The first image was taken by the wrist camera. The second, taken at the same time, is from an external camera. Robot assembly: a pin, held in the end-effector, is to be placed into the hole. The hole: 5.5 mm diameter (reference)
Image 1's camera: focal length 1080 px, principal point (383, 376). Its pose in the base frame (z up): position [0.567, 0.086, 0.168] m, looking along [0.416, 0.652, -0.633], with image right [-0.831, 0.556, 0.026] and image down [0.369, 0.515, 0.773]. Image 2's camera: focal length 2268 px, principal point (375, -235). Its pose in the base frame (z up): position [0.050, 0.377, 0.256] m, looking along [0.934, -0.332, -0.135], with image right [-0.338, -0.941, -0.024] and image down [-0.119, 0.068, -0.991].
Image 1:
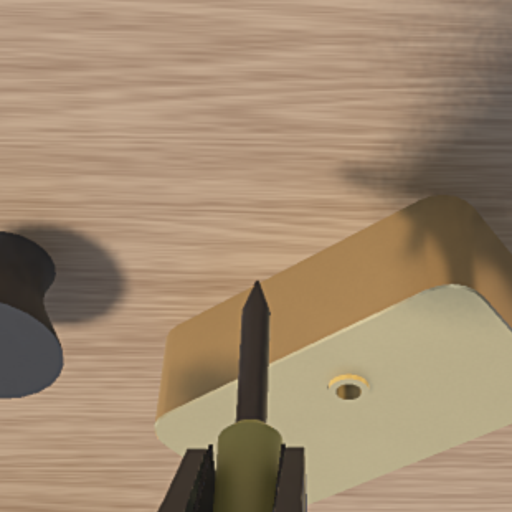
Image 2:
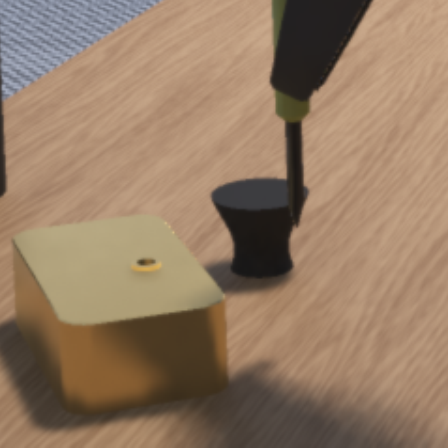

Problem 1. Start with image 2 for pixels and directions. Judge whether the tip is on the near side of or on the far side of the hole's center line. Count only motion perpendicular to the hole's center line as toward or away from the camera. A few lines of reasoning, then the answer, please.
Image 2: tip at (296, 227), hole at (145, 262)
Image 1: tip at (257, 281), hole at (348, 392)
Let g be the gap along the axis, d the offset away from image 2's camera, and s the offset to the right in image 2
s ≈ 44.0 mm
In image 2 it looks 7.2 mm out along the axis: 0.94 g + 0.34 d - 0.01 s = 7.2
In image 1 it looks -15.8 mm across the axis (right is positive): -0.94 d - 0.34 s = -15.8
Solving: g = 7.8 mm, d = 0.9 mm
Answer: Far side
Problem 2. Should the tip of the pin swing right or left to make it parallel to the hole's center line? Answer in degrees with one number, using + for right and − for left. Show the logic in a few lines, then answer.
Tip at (296, 227)
30 mm back along its center line: (293, 127)
If it were straight, that would be at (293, 126)
The difference has a component of 0.5 px left
At about 3.46 px/mm, that's 0.5 / 3.46 = 0.1 mm
Its back end leans asin(0.1 / 30) = 0° that way
Answer: 0
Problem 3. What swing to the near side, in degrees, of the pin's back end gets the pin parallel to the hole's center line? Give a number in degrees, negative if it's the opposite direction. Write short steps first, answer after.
Tip at (296, 227)
30 mm back along its center line: (293, 127)
If it were straight, that would be at (293, 126)
The difference has a component of 0.5 px to the near side
At about 1.02 px/mm, that's 0.5 / 1.02 = 0.5 mm
Its back end leans asin(0.5 / 30) = 1° that way, so its tip points to the far side
Answer: -1
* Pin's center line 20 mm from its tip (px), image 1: (253, 369)
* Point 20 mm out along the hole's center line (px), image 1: (349, 471)
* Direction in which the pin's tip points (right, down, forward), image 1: [-0.04, -0.77, 0.63]
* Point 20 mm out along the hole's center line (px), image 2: (143, 195)
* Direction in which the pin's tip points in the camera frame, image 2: [0.03, 0.99, 0.15]
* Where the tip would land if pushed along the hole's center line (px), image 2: (297, 252)
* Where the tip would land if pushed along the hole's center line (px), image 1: (259, 250)
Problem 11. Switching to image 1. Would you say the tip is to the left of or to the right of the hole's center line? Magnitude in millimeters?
17.9 mm left
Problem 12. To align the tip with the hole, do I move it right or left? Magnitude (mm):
17.9 mm right
